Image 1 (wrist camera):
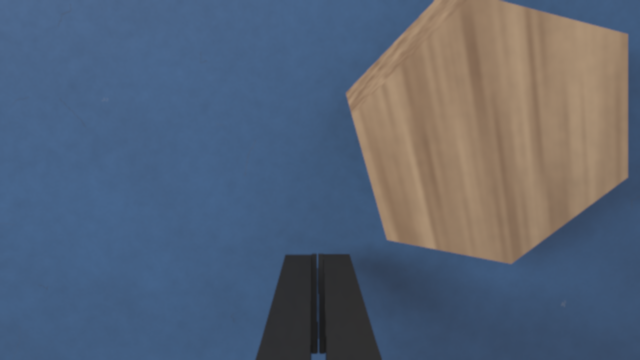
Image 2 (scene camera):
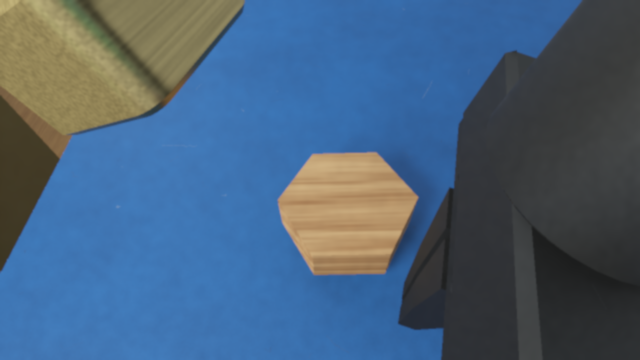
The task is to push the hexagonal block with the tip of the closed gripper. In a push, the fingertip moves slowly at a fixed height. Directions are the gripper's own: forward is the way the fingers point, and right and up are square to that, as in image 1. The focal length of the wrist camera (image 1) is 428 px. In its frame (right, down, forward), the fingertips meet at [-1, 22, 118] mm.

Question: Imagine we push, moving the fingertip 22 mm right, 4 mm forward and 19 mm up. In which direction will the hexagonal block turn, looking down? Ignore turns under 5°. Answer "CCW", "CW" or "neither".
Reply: neither

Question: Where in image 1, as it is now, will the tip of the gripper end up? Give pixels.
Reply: [403, 197]

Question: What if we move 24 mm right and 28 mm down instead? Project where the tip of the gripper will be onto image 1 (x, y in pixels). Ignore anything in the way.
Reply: [394, 321]

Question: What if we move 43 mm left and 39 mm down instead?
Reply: [187, 344]
